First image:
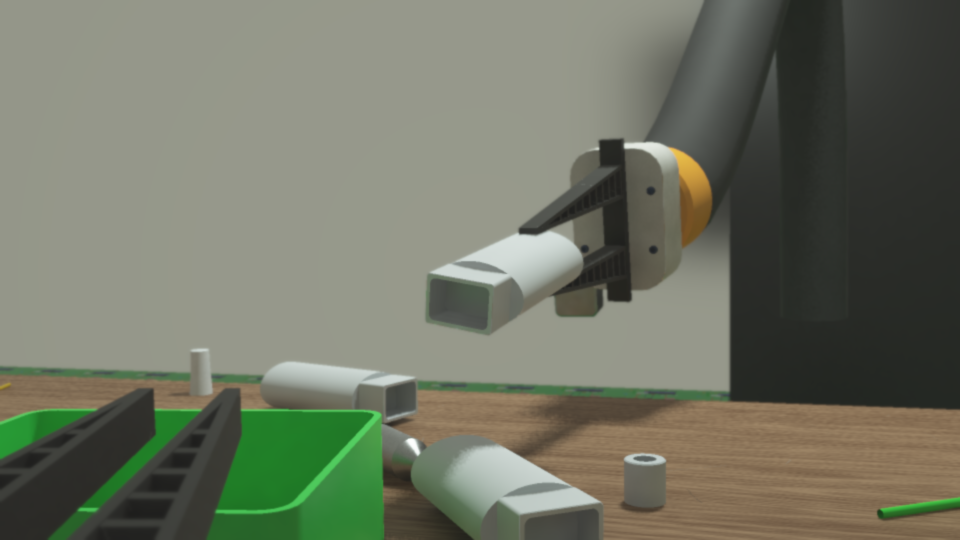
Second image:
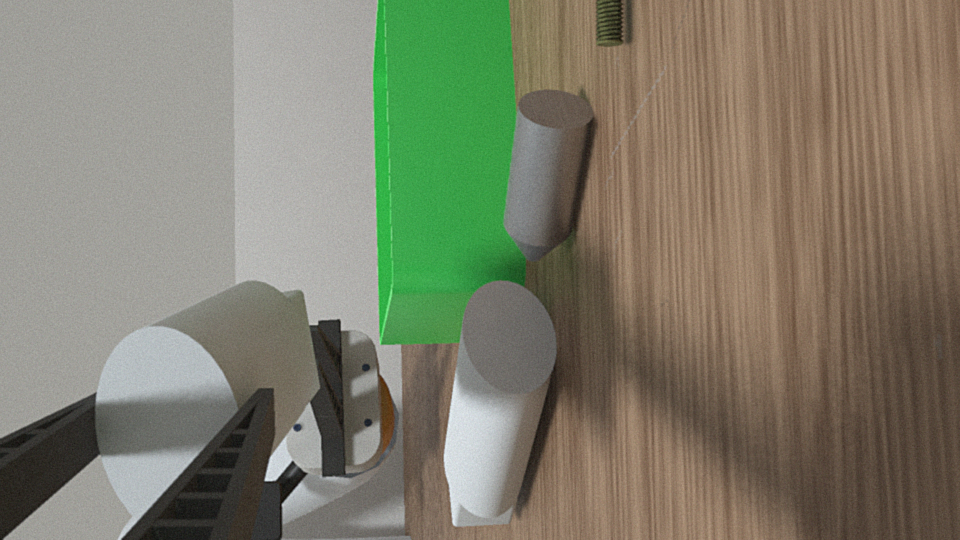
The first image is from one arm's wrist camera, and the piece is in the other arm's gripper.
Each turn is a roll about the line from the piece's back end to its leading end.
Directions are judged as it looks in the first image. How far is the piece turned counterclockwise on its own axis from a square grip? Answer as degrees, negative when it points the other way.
-9

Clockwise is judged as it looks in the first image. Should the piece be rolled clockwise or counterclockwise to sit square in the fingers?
counterclockwise

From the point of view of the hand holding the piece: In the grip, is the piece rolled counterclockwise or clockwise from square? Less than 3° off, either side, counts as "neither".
counterclockwise
